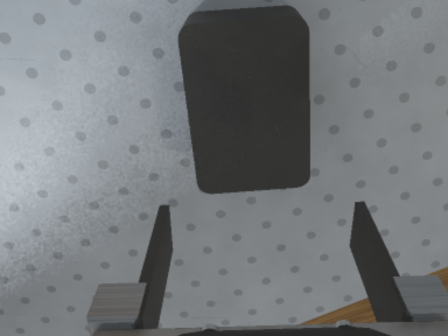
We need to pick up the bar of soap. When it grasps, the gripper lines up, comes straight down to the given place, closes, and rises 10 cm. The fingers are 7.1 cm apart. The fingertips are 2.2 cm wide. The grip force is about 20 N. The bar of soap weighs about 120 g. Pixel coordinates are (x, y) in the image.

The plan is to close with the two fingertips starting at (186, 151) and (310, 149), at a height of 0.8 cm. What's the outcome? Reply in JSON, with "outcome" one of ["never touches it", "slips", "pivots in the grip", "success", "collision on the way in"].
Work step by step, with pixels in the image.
Way in: clear.
The fingers overlap it by 1.9 cm from their tips.
Width at the pads: 6.0 cm
Once gripped, the pads press on it head-on.
Weight: about 120 g
Center of mass: (248, 101), 3.3 cm horizontally from the middle of where it's gripped
The pads can hold that.
Answer: {"outcome": "success"}
